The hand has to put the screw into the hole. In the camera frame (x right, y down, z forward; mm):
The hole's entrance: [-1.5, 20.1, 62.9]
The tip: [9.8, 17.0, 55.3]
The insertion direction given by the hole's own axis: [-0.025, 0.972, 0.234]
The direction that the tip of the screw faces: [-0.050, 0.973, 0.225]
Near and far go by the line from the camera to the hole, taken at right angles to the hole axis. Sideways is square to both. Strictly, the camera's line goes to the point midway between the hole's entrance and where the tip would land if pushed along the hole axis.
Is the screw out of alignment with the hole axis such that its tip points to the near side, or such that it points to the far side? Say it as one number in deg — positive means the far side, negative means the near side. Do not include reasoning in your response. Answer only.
-1
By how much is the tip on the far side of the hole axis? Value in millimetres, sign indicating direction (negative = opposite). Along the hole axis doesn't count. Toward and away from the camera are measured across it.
-6
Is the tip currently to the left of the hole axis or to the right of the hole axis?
Right
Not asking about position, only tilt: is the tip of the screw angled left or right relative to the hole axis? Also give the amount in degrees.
1° left
